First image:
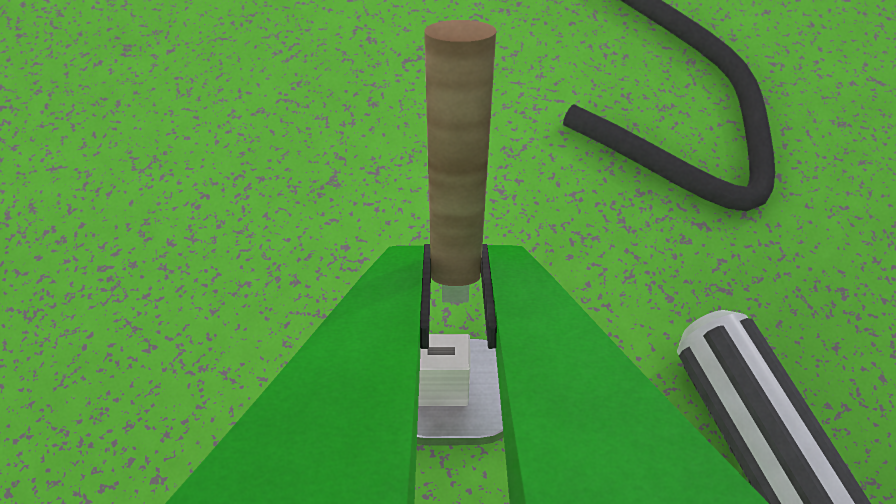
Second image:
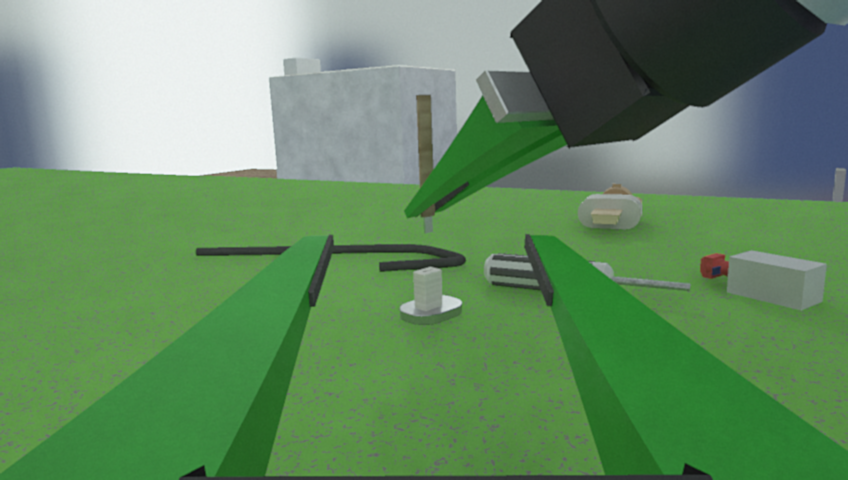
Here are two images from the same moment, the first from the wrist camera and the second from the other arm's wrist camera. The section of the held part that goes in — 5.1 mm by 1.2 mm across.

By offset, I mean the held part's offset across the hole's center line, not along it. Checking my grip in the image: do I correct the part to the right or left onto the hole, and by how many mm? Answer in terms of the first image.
Left, 2.8 mm
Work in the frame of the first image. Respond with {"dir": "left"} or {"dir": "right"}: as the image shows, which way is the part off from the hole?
{"dir": "right"}
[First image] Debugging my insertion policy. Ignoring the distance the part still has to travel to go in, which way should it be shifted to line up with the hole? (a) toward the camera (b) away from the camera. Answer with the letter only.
a
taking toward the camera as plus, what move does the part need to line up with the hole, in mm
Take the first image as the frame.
+1.3 mm
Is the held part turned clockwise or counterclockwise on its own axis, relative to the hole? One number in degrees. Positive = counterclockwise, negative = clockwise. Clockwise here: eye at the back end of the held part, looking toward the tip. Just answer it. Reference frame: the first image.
0
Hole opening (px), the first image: [441, 350]
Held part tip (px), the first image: [455, 299]
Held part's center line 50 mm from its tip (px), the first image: [458, 123]
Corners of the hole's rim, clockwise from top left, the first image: [427, 346], [454, 346], [455, 355], [427, 355]
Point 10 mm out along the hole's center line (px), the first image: [440, 328]
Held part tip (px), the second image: [428, 232]
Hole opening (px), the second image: [427, 270]
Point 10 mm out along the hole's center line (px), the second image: [426, 251]
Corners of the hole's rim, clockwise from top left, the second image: [421, 271], [430, 269], [432, 269], [424, 272]
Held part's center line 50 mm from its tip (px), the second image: [424, 131]
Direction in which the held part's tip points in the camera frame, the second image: [0.04, 0.98, 0.21]
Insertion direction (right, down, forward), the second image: [0.04, 0.98, 0.21]
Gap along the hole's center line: 18.9 mm
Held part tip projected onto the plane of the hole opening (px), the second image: [429, 269]
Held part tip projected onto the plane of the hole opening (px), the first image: [454, 345]
